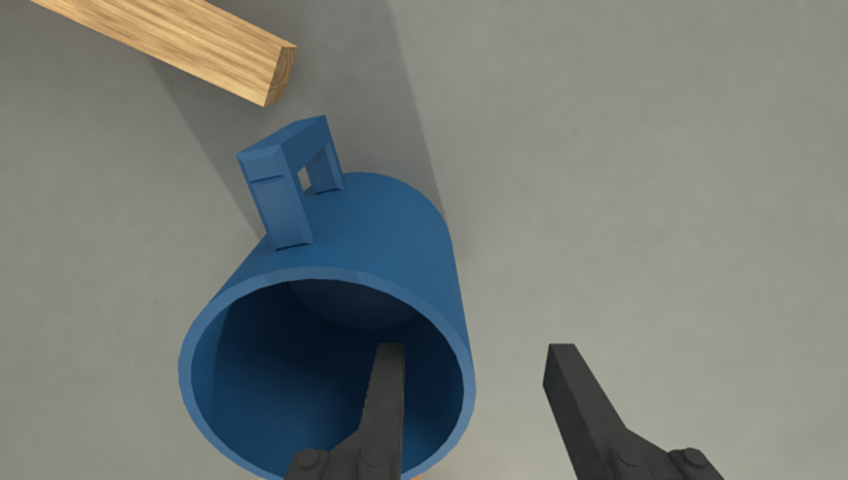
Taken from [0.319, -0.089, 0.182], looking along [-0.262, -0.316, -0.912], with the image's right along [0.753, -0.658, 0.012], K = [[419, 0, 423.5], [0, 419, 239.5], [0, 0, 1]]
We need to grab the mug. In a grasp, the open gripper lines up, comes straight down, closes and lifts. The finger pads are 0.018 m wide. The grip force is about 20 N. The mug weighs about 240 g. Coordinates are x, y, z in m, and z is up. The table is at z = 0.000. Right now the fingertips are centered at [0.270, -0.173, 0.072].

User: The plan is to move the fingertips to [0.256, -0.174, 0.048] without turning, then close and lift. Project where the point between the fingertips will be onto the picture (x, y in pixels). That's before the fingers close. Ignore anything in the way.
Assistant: [442, 343]

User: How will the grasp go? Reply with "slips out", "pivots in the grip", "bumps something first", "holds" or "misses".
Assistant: holds
